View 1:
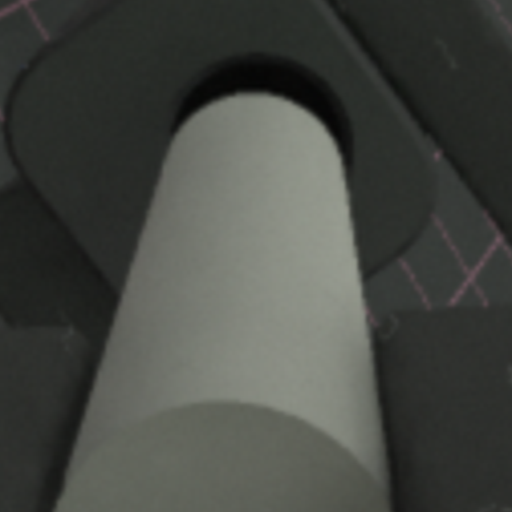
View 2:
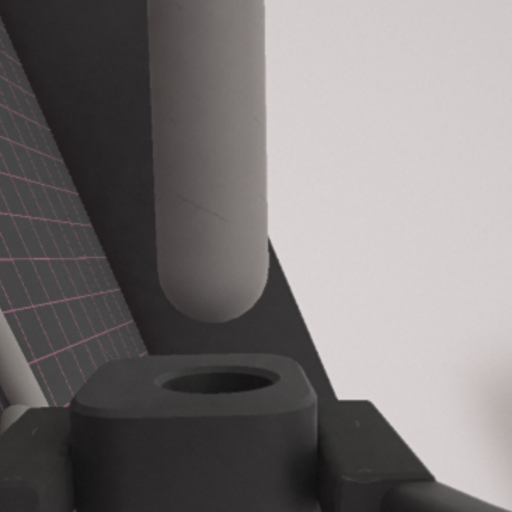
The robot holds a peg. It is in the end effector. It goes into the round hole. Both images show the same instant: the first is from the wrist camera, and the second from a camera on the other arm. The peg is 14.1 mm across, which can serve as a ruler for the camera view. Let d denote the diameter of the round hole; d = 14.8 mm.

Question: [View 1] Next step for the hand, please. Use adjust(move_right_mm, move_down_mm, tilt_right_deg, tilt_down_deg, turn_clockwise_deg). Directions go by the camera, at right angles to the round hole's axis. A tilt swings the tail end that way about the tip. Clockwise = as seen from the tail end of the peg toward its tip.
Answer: adjust(0.1, -0.1, 0, 0, 0)
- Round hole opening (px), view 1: [256, 149]
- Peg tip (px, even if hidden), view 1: [254, 166]
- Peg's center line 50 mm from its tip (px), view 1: [241, 330]
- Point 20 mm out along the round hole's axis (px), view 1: [253, 196]
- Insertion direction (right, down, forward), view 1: [0.01, -0.15, 0.99]
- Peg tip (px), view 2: [214, 321]
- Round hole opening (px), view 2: [217, 378]
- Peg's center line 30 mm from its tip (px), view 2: [207, 77]
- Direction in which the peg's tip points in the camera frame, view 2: [0.03, 0.99, 0.16]
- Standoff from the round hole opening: 8 mm
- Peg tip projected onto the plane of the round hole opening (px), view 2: [216, 378]
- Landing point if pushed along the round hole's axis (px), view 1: [255, 150]
